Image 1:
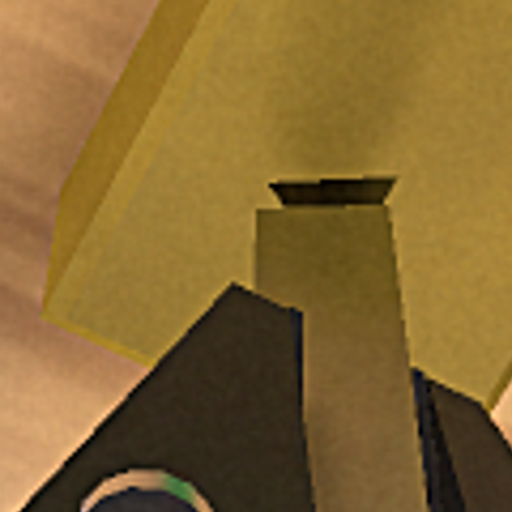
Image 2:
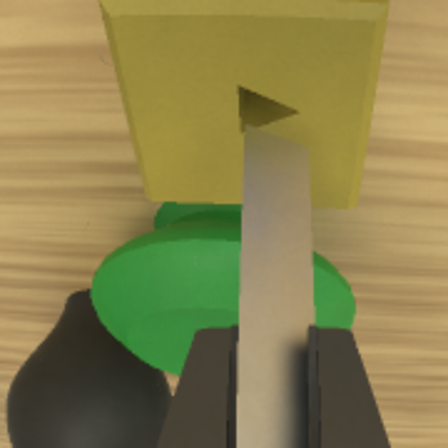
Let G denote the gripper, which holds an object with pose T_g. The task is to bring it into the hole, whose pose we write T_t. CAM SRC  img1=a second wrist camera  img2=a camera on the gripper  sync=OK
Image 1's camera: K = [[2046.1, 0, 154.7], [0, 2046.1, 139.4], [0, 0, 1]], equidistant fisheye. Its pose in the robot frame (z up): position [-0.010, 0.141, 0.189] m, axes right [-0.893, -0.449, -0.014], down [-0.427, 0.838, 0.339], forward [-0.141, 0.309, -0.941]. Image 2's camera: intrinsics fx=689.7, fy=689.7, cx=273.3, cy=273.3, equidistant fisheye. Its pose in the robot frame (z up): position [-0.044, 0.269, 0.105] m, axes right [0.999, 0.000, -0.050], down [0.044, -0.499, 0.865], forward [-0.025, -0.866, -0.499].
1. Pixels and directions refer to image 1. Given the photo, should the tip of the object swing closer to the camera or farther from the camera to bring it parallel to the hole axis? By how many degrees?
2° closer
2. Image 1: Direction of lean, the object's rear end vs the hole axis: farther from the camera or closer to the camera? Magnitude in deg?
2° closer
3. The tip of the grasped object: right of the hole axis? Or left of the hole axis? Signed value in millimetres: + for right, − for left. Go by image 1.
-1.2
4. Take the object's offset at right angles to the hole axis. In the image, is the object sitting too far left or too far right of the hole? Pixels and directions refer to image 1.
Left
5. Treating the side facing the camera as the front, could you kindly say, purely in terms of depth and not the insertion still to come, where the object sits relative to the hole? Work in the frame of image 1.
In front of it
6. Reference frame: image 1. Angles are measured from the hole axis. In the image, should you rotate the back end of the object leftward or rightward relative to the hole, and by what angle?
Rightward, 2°
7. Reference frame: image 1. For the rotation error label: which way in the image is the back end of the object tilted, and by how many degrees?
Left, 2°
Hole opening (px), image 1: [334, 214]
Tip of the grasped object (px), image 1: [323, 240]
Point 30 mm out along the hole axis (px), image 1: [363, 376]
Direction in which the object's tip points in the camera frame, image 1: [0.06, -0.32, 0.95]
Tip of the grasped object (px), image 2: [266, 146]
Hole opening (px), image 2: [259, 110]
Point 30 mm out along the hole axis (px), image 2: [245, 283]
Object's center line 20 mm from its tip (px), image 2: [266, 263]
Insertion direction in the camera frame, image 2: [0.05, -0.87, 0.50]
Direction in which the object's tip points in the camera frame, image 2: [0.00, -0.86, 0.50]
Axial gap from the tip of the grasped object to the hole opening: 7.1 mm
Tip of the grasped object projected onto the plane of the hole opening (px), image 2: [269, 111]
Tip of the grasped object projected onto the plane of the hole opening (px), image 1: [318, 207]
